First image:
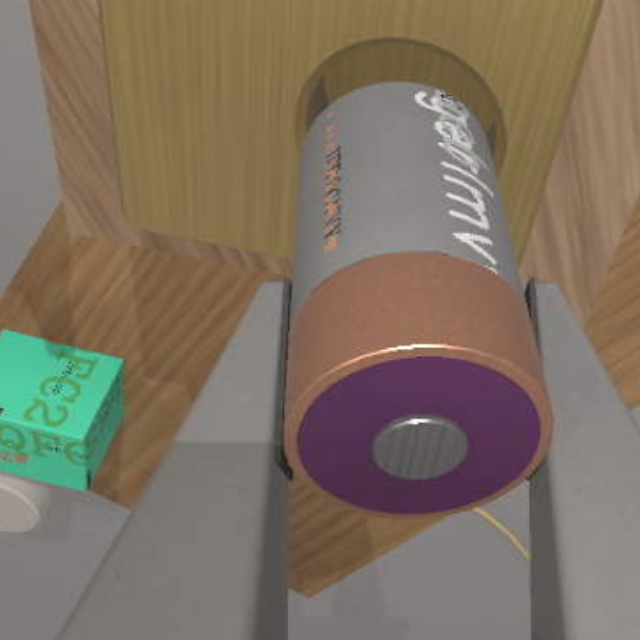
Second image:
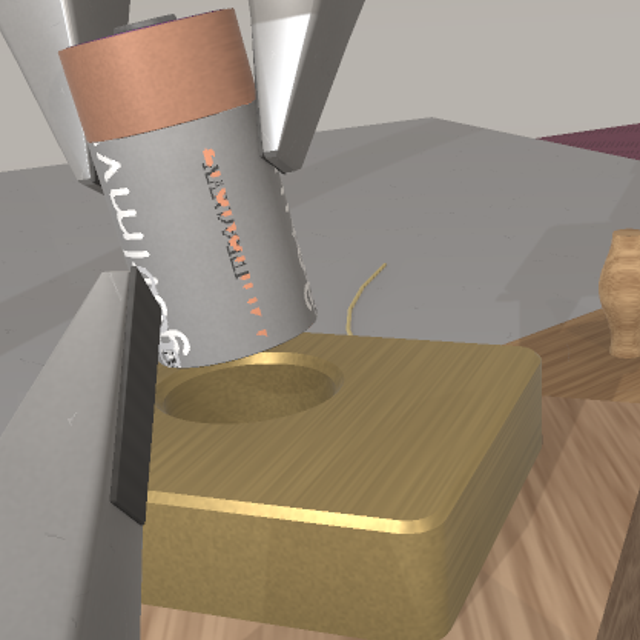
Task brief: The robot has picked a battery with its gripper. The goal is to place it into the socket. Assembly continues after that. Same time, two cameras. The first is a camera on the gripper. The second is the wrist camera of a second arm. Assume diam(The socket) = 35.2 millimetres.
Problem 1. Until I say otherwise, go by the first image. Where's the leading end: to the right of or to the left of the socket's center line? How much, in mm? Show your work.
Leading end at x=395, y=169, socket at x=399, y=140
Gap along the axis ≈ 10.7 mm
Pushed straight in, it lands at x=403, y=136
Its miss has a component of 3.1 px to the right
Scale that way ≈ 5.51 px/mm
Offset = 3.1 / 5.51 = 0.6 mm
Answer: 0.6 mm right

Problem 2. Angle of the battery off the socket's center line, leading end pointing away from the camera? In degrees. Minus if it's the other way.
3

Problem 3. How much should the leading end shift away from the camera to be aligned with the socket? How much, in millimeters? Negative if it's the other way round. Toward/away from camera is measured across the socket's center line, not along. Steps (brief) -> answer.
The first image: leading end at x=395, y=169, socket at x=399, y=140
The second image: leading end at x=238, y=336, socket at x=249, y=385
Let g be the gap along the axis, d the offset away from the first image's camera, and s the offset to the right in the first image
s ≈ 0.6 mm
In the first image it looks 4.8 mm out along the axis: 0.53 g + 0.85 d = 4.8
In the second image it looks 9.8 mm out along the axis: 0.93 g + 0.3 d + 0.19 s = 9.8
Solving: g = 10.8 mm, d = -1.1 mm
Answer: 1.1

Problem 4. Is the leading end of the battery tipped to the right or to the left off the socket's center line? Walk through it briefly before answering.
Leading end at x=395, y=169
50 mm back along its center line: x=413, y=378
If it were straight, that would be at x=343, y=378
The difference has a component of 67.7 px to the right
At about 7.62 px/mm, that's 67.7 / 7.62 = 8.9 mm
Its tail end leans asin(8.9 / 50) = 10° that way, so its leading end points to the left
Answer: Left

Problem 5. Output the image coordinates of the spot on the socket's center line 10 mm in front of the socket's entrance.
x=391, y=170

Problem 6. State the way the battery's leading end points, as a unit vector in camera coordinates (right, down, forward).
[-0.06, -0.70, 0.71]

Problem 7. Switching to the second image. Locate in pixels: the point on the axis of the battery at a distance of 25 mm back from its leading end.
x=202, y=217

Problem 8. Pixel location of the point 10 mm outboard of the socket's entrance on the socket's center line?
x=244, y=338

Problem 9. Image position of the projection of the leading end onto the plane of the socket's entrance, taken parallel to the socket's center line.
x=244, y=386

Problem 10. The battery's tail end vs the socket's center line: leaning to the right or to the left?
Left

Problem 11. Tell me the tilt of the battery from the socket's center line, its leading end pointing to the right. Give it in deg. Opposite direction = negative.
10
